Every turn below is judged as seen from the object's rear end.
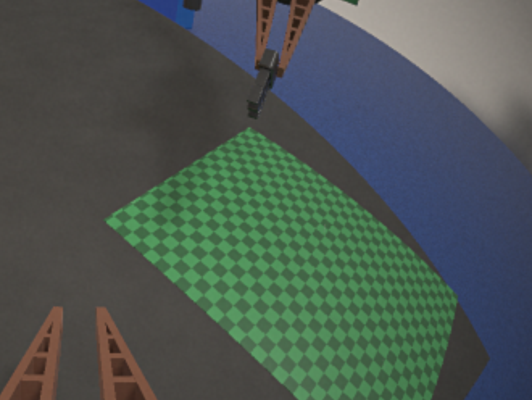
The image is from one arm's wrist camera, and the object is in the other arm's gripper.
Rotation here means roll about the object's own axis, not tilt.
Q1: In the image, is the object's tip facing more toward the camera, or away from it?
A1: toward
